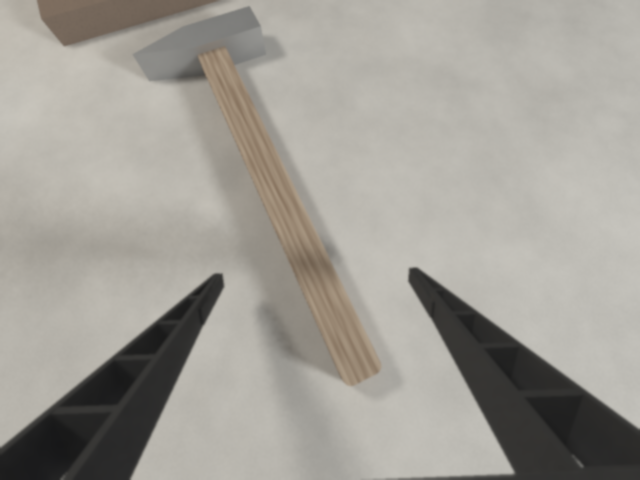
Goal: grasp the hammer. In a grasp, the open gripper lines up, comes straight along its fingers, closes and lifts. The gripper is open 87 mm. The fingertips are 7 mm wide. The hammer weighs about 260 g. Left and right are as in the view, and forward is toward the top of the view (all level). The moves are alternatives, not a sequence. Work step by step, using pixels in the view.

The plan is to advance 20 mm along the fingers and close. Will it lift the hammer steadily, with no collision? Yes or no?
Open fingertips: (233, 262) and (397, 257)
Their height above the table: 7 mm
Way in: clear.
The fingers overlap it by 14 mm from their tips.
Width at the pads: 25 mm
Once gripped, the pads press on it about 25° from head-on.
Weight: about 260 g
Center of mass: (220, 64)
That's more twist than the pads can resist.
Answer: No

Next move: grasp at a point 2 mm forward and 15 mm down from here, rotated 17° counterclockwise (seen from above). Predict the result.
Open fingertips: (235, 307) and (393, 252)
Their height above the table: 8 mm
Way in: clear.
The fingers overlap it by 14 mm from their tips.
Width at the pads: 19 mm
Once gripped, the pads press on it about 5° from head-on.
Weight: about 260 g
Center of mass: (220, 64)
That's more twist than the pads can resist.
Answer: It swings in the fingers, since they grip too far from its center of mass.

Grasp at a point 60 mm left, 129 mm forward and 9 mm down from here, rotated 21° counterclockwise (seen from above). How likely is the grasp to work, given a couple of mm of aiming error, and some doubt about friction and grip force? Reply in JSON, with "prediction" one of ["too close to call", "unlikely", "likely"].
Open fingertips: (153, 101) and (286, 60)
Their height above the table: 14 mm
Way in: clear.
The fingers overlap it by 6 mm from their tips.
Width at the pads: 18 mm
Once gripped, the pads press on it head-on.
Weight: about 260 g
Center of mass: (220, 64)
The pads can hold that.
Answer: {"prediction": "likely"}

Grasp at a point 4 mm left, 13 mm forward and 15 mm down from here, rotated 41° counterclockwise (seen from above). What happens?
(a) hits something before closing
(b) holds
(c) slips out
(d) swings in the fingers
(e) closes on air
Open fingertips: (245, 317) and (366, 208)
Their height above the table: 8 mm
Way in: clear.
The fingers overlap it by 13 mm from their tips.
Width at the pads: 23 mm
Once gripped, the pads press on it about 15° from head-on.
Weight: about 260 g
Center of mass: (220, 64)
That's more twist than the pads can resist.
Answer: d

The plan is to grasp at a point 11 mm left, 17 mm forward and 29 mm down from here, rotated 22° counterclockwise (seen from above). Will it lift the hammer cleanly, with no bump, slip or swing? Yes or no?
Open fingertips: (225, 289) and (365, 230)
Their height above the table: -6 mm
Way in: a finger hits the table at (222, 305).
Answer: No
